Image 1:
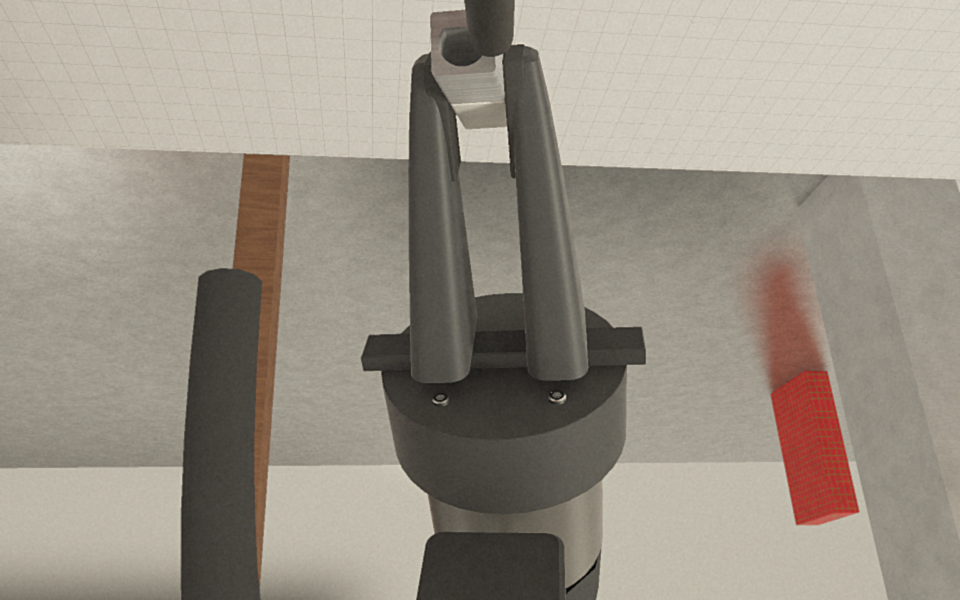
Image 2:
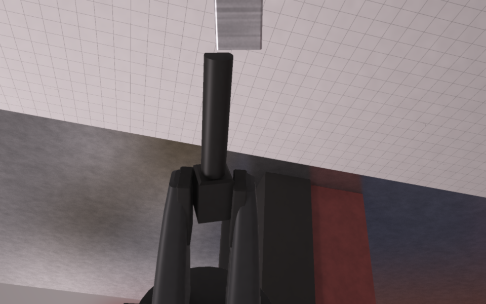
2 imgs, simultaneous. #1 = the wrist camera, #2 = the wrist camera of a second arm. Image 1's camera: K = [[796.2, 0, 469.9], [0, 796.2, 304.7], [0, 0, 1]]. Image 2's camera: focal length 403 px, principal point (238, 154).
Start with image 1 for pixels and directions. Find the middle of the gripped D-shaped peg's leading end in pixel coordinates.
(491, 34)
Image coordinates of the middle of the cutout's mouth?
(462, 41)
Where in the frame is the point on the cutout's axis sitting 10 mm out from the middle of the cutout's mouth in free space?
(456, 26)
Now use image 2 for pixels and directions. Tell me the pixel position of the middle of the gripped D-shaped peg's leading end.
(218, 55)
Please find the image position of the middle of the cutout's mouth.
(239, 42)
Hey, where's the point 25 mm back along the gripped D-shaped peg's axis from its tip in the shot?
(215, 122)
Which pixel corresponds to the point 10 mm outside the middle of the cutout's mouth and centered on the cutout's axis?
(239, 72)
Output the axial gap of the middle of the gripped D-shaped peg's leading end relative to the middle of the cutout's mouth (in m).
0.0041 m
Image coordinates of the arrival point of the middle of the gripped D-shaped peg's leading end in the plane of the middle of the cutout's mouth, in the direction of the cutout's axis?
(218, 43)
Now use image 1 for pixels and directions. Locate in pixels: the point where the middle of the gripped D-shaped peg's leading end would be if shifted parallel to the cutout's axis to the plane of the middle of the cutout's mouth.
(493, 40)
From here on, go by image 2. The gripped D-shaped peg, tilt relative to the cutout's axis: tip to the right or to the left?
Right
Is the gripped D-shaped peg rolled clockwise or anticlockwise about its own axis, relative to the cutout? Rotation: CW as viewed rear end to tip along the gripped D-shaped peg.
Clockwise
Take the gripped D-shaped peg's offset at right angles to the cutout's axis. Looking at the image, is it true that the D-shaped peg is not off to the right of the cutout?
Yes
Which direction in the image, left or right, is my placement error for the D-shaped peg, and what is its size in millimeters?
Left, 6.8 mm
